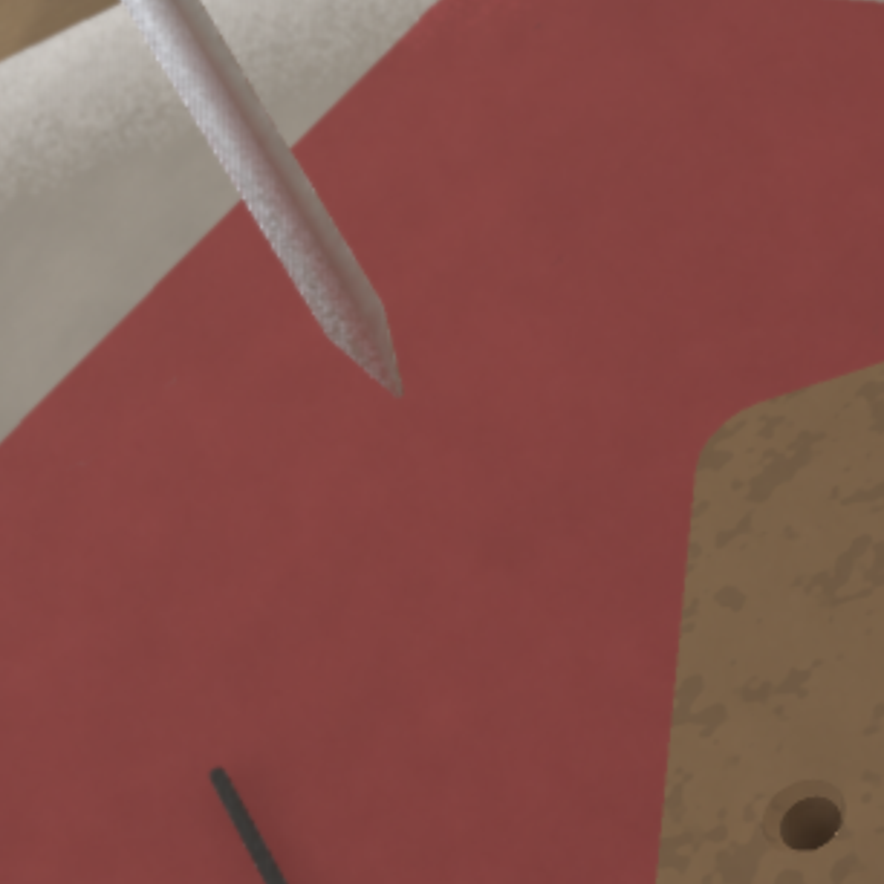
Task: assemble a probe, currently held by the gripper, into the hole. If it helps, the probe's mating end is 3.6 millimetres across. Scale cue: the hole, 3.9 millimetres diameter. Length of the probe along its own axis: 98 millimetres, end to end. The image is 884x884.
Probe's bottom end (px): (399, 395)
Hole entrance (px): (803, 816)
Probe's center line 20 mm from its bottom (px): (225, 107)
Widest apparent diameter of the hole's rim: 65 px
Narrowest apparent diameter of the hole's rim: 50 px
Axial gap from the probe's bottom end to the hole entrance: 39 mm
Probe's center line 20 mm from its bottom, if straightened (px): (174, 154)
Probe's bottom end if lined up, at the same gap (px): (415, 400)
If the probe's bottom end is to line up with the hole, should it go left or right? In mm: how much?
0 mm
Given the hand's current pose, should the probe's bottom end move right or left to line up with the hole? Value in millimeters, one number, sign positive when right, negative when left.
0
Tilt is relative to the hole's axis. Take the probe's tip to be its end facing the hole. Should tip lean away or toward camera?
away
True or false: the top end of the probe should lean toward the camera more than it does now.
True
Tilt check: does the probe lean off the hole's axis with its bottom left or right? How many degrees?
Left, 11°
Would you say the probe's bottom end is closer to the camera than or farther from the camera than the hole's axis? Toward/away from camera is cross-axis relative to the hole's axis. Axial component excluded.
Farther
